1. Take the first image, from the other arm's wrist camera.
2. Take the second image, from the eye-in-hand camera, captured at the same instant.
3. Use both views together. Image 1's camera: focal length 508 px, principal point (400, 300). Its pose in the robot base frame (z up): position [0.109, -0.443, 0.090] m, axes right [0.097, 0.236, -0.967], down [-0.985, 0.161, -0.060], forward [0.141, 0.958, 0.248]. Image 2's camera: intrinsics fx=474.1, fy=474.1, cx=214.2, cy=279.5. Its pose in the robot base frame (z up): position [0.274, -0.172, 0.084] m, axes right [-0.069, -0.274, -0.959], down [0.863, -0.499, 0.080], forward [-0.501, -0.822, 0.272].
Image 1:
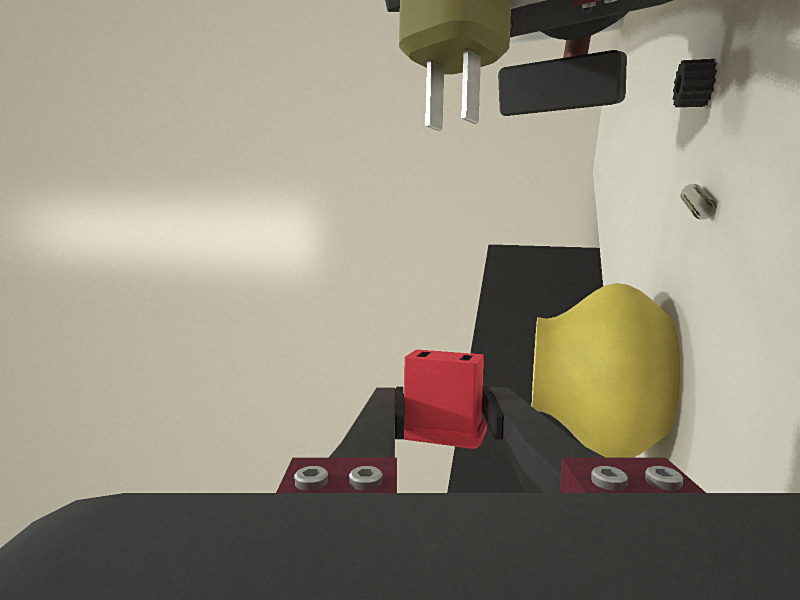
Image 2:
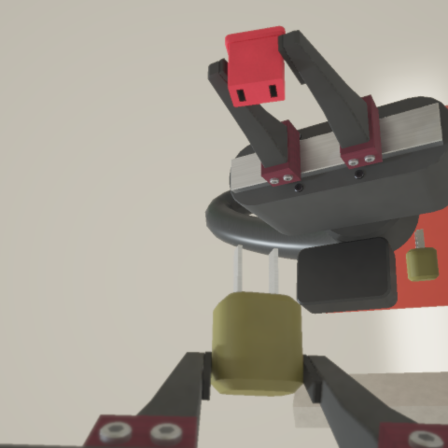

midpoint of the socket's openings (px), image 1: (444, 356)
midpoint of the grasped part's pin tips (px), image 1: (451, 125)
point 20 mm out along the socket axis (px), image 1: (446, 287)
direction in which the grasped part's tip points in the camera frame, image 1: [-0.02, 1.00, 0.06]
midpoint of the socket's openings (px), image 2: (257, 93)
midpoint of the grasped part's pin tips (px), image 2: (255, 249)
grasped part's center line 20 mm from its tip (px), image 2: (255, 304)
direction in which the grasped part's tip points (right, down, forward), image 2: [0.03, -0.95, 0.31]
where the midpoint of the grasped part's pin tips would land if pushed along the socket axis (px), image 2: (255, 87)
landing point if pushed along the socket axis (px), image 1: (446, 353)
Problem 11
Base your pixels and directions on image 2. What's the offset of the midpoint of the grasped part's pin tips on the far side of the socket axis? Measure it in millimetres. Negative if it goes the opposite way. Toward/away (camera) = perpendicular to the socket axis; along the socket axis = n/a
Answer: -3.3
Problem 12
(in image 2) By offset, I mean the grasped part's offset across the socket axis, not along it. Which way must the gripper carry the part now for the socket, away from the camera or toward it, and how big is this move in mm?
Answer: Away from the camera, 3.3 mm.
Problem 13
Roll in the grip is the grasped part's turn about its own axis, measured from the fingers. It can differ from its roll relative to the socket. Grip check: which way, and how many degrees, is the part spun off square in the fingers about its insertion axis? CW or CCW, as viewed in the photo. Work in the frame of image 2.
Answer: CW 11°
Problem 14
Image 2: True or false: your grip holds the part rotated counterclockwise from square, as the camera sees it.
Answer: False
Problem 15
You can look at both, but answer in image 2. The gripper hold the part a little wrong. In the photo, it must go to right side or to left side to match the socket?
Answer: Right side
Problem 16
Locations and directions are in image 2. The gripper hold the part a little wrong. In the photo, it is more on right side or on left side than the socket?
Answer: Left side
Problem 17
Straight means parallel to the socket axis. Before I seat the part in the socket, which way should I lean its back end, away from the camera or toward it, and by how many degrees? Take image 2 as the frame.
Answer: Away from the camera, by 2 degrees.
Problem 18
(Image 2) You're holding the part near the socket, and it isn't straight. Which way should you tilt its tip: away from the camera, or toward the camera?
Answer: toward
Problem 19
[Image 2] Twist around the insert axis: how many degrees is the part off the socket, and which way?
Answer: 24°, clockwise
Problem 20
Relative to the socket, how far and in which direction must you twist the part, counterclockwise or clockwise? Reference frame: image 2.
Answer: Twist it 24° counterclockwise.
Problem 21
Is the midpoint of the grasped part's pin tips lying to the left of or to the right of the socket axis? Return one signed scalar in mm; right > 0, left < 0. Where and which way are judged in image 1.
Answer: 0.4
